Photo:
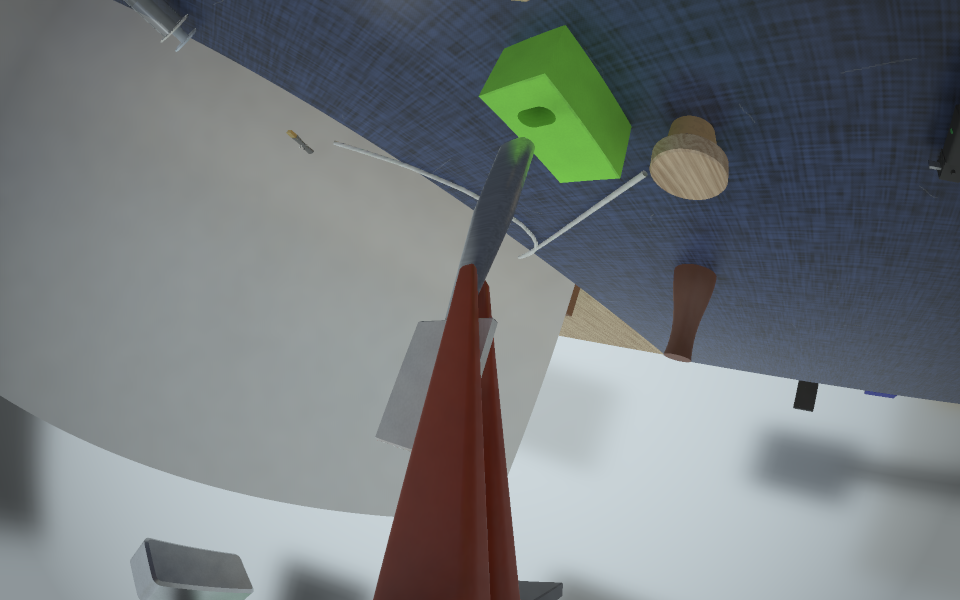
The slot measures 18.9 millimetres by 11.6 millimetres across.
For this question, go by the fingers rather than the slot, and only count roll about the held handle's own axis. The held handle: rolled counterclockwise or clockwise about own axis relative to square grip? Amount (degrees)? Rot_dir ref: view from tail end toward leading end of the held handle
11° counterclockwise
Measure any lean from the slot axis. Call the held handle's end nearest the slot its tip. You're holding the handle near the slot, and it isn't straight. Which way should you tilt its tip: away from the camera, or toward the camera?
toward
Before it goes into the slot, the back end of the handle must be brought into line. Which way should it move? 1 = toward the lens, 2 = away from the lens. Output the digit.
2
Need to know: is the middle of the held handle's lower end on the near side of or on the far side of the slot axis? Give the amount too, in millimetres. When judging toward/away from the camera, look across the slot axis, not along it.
0.8 mm to the far side
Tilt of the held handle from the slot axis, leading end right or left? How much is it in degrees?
1° left
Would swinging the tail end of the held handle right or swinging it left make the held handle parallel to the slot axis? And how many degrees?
1° left
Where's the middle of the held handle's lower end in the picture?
(519, 143)
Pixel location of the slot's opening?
(536, 117)
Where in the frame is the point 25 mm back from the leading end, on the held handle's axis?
(504, 182)
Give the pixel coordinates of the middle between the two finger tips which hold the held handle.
(475, 275)
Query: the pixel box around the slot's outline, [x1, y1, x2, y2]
[517, 106, 555, 127]
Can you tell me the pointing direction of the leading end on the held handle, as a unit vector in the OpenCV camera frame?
[0.28, -0.85, 0.44]
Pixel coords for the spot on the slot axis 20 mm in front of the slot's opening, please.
(523, 151)
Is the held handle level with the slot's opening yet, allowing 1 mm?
no
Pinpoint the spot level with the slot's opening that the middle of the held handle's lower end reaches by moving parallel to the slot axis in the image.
(530, 116)
